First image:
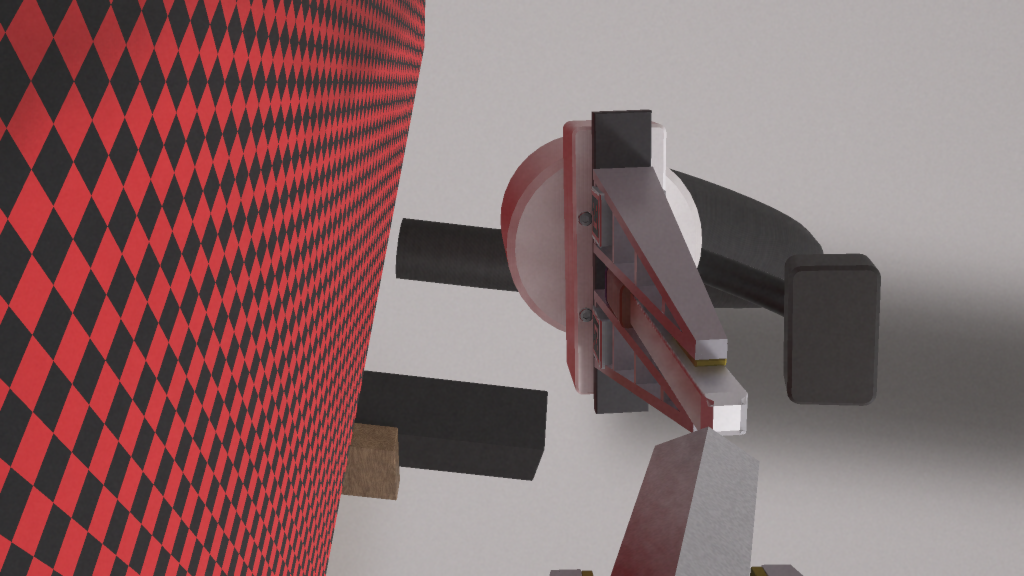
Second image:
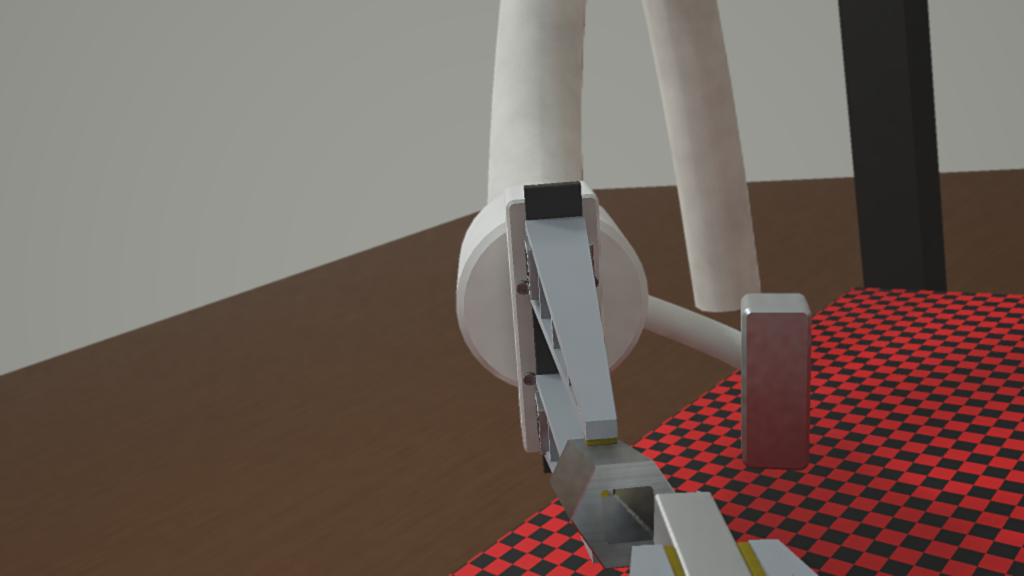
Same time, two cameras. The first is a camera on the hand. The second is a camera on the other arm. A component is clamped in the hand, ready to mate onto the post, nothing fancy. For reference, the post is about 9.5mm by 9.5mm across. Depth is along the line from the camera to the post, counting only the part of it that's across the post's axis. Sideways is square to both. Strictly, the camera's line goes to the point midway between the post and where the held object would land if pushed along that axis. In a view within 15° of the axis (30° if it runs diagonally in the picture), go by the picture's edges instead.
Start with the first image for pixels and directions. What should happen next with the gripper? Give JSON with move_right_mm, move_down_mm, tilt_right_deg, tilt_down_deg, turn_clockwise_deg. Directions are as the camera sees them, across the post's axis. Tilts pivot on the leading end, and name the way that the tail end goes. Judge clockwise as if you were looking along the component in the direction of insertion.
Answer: {"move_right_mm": 7.5, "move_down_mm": -6.7, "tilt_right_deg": 21, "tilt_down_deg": -1, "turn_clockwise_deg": -2}
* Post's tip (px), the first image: (726, 418)
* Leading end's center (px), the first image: (704, 478)
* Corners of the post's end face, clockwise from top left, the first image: (708, 401), (746, 399), (745, 435), (707, 437)
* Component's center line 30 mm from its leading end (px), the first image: (685, 572)
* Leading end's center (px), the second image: (629, 514)
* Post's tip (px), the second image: (679, 511)
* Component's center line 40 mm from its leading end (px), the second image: (599, 482)
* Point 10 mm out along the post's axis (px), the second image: (667, 482)
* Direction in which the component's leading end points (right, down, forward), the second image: [0.04, -0.08, -1.00]
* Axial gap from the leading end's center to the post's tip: 12 mm
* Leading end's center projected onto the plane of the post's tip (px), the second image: (641, 553)
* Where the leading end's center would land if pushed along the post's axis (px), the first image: (687, 449)
